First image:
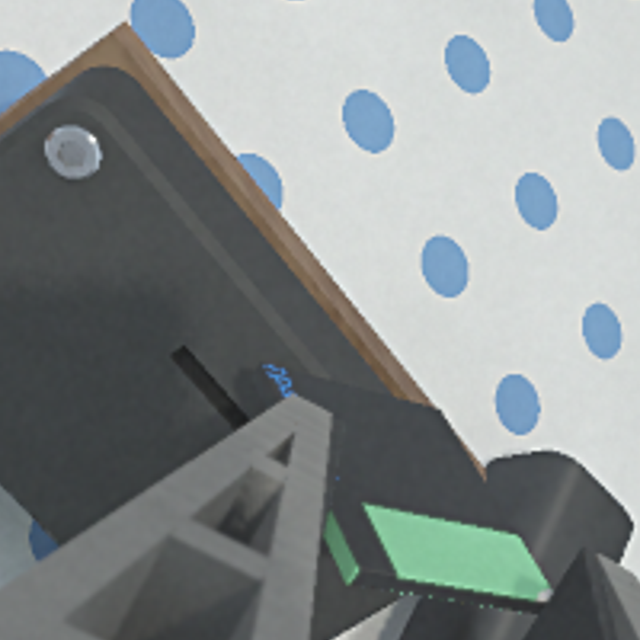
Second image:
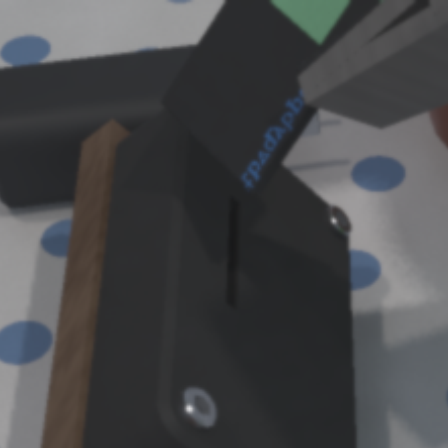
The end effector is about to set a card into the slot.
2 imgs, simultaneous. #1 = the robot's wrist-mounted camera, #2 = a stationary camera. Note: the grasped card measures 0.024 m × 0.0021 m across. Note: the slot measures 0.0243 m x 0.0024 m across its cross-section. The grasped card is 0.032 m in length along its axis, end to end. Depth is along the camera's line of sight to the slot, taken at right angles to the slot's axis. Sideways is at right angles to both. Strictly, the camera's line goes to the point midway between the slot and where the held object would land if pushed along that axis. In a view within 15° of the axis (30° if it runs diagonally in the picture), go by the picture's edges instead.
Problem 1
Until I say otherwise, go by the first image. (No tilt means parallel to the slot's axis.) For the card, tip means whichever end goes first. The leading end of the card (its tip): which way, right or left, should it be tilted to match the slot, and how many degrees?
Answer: Right, 24°

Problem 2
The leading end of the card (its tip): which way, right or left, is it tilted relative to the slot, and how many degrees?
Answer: Left, 24°

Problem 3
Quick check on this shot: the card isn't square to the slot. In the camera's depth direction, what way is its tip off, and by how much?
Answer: Toward the camera, 9°

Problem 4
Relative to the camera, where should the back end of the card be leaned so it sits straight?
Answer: Toward the camera

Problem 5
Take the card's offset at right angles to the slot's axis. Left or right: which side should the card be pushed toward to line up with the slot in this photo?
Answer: left

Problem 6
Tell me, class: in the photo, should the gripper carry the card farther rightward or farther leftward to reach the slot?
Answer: It should carry it farther leftward.

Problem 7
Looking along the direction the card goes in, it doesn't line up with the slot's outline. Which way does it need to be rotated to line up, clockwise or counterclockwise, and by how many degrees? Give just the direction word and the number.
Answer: clockwise 25

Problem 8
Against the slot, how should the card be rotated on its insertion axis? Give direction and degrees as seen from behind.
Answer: Clockwise 25°

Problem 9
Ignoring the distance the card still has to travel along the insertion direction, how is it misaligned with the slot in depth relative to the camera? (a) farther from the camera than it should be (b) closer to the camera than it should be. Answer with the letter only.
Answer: b

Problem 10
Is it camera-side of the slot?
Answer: Yes.
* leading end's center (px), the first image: (349,392)
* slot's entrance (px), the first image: (241,424)
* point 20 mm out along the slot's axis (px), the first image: (219,508)
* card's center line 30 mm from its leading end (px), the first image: (450,579)
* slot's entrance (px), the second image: (233,251)
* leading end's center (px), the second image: (208,148)
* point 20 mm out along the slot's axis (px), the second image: (329,187)
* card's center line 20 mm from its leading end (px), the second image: (285,32)
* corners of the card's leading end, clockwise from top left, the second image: (159,102), (169,106), (259,196), (250,192)
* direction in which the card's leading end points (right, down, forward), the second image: [-0.59, 0.75, 0.30]
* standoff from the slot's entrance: 11.6 mm
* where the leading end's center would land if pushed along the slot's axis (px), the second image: (153,188)
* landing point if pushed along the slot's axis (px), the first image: (354,350)
